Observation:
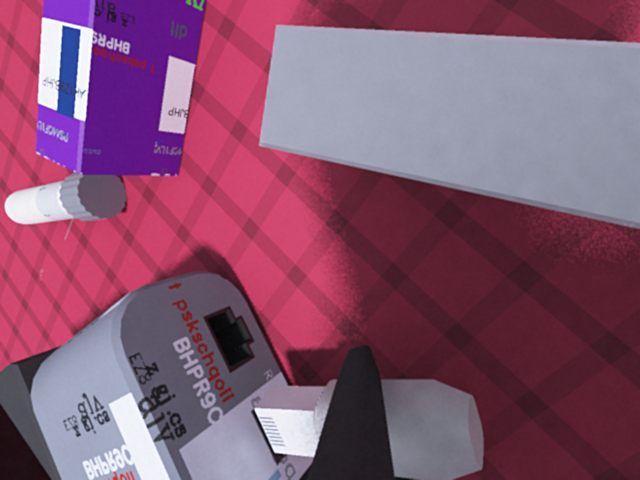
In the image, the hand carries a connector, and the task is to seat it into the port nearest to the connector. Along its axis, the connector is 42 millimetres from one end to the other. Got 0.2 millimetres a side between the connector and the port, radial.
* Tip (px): [271, 418]
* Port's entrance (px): [273, 428]
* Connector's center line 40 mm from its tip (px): [465, 430]
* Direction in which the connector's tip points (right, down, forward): [-0.86, 0.17, 0.49]
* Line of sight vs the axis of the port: 45°
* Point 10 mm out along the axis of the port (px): [306, 417]
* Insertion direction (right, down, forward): [-0.75, 0.46, 0.48]
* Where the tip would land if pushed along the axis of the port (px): [258, 423]
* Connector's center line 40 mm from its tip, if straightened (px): [437, 359]
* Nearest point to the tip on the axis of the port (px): [286, 424]

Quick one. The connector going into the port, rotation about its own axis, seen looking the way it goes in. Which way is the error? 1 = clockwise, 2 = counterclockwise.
2

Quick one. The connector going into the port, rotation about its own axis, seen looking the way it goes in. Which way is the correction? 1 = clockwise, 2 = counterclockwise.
1

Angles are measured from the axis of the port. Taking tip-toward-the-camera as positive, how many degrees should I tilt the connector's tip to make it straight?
-6 degrees

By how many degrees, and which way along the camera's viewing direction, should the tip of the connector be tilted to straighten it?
6° away from the camera

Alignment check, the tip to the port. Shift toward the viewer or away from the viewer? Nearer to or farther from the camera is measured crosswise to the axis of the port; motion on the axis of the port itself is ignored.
Away

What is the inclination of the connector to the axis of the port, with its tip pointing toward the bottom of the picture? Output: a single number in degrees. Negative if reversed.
-17

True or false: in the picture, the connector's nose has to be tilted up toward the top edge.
False
